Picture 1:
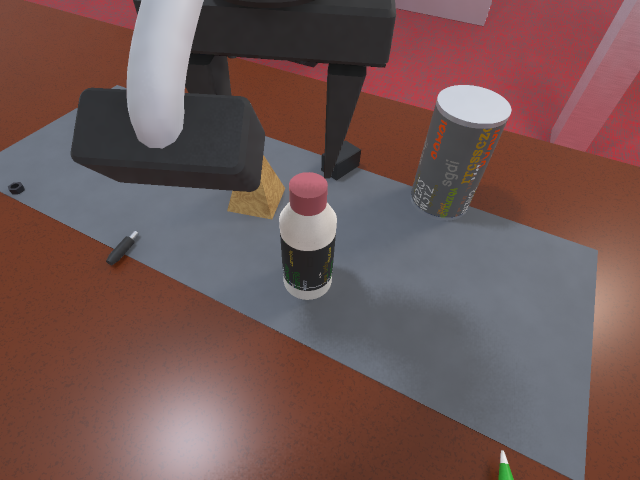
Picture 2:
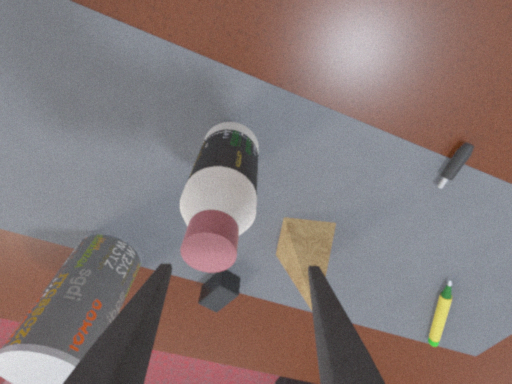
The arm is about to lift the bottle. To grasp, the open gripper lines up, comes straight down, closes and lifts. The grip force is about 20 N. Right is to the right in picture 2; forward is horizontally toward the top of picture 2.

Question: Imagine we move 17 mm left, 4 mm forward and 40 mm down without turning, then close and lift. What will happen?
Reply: It slips out as the fingers close.

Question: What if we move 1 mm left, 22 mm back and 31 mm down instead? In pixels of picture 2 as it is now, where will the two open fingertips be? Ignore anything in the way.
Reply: (191, 251) and (296, 252)

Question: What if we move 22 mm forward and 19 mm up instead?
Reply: (146, 264) and (321, 266)
